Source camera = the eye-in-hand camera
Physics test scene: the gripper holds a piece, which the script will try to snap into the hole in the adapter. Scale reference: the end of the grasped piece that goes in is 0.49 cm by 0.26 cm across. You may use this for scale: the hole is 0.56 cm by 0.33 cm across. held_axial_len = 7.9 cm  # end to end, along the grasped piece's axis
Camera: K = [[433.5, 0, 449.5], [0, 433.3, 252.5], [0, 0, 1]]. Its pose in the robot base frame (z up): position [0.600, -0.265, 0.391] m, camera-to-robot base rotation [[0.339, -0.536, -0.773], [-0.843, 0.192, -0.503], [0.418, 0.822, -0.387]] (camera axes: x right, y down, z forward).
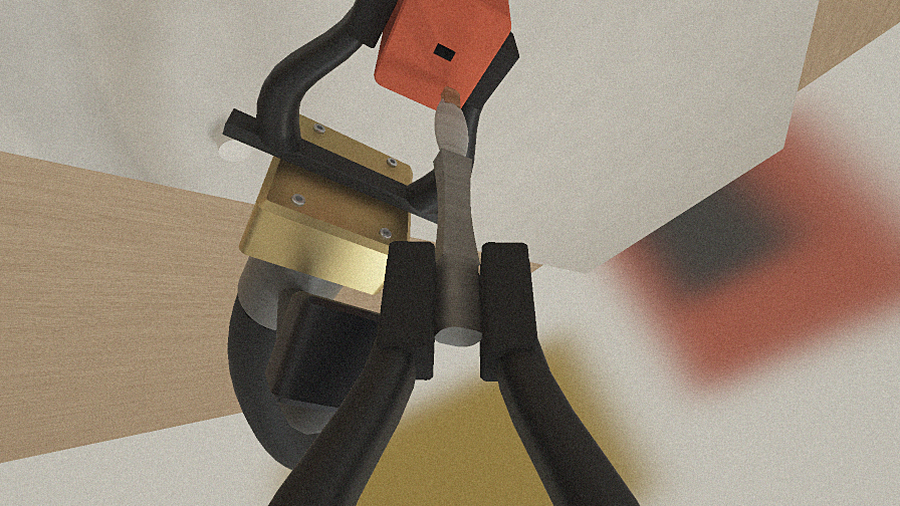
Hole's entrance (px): (444, 52)
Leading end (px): (450, 89)
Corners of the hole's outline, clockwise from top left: (438, 42), (456, 52), (450, 61), (432, 53)
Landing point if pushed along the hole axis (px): (450, 84)
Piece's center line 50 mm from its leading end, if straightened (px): (445, 222)
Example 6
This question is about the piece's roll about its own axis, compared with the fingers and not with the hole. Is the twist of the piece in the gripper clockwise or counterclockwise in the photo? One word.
clockwise
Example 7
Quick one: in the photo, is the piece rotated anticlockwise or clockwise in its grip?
It's rotated clockwise in its grip.
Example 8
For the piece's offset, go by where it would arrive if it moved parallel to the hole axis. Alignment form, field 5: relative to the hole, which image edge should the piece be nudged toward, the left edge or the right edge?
Left edge
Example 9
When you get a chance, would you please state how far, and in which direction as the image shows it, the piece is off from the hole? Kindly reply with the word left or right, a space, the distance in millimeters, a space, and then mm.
right 2.0 mm
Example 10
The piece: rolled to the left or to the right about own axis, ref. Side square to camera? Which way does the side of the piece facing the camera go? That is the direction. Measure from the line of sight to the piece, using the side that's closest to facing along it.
Right
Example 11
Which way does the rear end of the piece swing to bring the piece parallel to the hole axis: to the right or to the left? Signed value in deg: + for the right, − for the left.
-2
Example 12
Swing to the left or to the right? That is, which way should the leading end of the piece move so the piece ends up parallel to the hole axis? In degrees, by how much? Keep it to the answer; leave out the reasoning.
Right, 2°
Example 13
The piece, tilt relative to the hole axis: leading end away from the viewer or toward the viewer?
Away
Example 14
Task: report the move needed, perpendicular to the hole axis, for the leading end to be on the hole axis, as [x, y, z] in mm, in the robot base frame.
[8.8, 4.3, -2.3]
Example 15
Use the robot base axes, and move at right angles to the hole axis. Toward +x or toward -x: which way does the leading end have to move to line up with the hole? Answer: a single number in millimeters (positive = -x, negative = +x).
-8.8
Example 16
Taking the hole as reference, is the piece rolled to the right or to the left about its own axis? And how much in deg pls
Left, 1°
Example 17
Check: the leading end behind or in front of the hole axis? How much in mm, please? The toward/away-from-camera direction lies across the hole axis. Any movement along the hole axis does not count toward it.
Behind, 9.8 mm
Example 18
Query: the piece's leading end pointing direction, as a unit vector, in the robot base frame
[-0.04, -0.44, -0.90]
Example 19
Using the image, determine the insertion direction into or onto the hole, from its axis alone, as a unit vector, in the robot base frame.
[0.00, -0.46, -0.89]
